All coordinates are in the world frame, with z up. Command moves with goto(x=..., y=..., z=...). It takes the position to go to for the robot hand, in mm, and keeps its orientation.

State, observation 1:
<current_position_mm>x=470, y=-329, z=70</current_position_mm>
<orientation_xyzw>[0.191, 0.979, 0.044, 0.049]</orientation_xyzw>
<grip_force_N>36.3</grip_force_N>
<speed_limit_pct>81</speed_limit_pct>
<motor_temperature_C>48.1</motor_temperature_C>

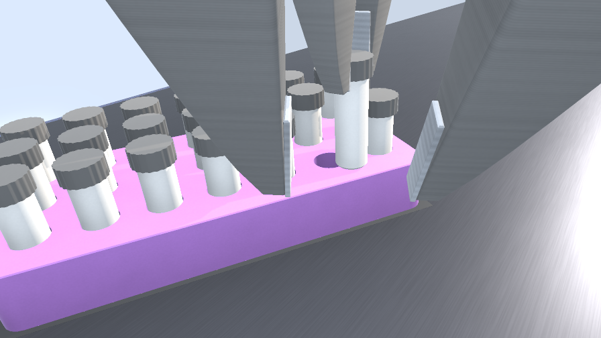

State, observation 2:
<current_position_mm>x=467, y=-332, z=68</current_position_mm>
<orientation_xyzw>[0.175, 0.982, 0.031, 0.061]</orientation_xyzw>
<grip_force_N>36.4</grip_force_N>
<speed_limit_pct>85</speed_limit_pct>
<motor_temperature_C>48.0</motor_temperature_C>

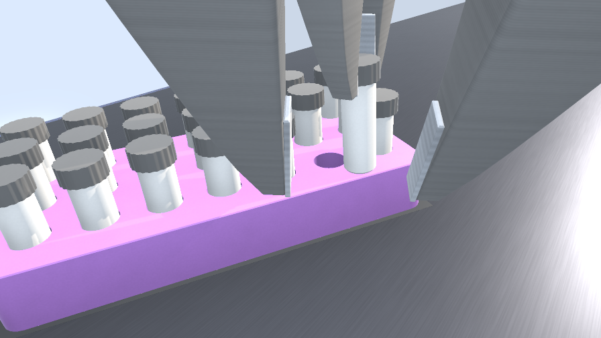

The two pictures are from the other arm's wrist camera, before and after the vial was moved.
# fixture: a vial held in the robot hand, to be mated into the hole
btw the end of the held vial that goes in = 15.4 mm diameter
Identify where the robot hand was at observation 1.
x=470, y=-329, z=70
